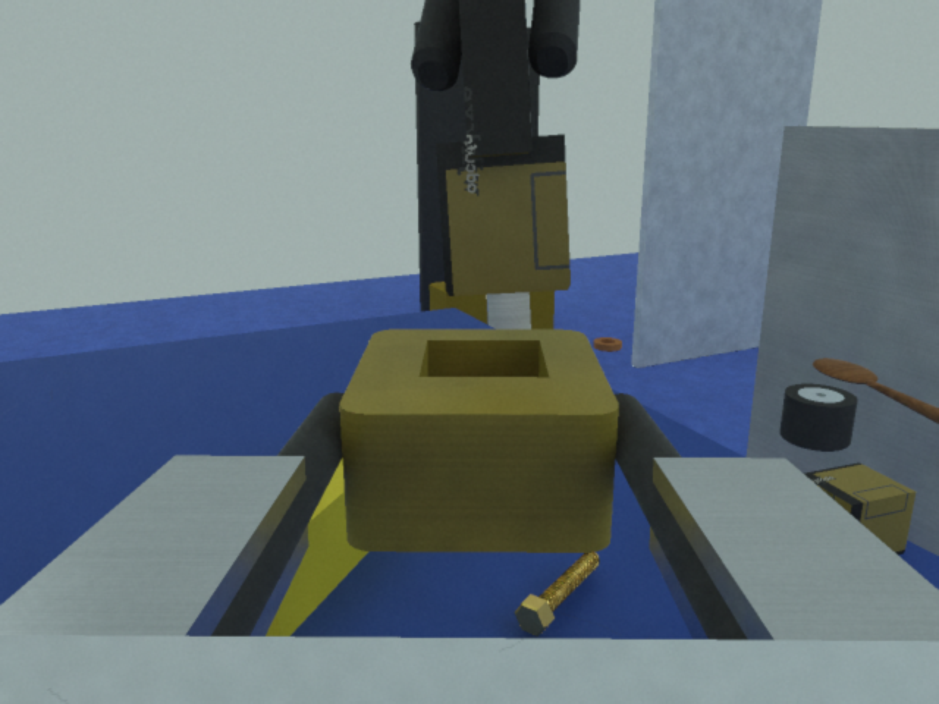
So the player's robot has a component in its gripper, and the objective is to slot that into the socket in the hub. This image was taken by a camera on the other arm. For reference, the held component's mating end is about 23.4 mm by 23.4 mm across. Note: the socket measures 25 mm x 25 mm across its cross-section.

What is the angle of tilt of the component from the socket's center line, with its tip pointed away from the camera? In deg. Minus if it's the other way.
-9
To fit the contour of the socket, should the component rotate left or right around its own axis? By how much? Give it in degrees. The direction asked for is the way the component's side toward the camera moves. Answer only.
right, 4°
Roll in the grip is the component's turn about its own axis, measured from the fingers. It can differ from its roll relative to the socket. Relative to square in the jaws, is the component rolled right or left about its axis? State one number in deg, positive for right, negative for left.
9
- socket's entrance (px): [483, 357]
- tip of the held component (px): [510, 289]
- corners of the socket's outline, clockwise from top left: [427, 340], [539, 340], [549, 377], [418, 376]
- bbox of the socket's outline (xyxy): [418, 340, 549, 377]
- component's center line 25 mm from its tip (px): [503, 162]
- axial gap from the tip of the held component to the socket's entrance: 14.4 mm
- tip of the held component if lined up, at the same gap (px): [484, 289]
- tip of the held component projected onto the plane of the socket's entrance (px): [509, 357]
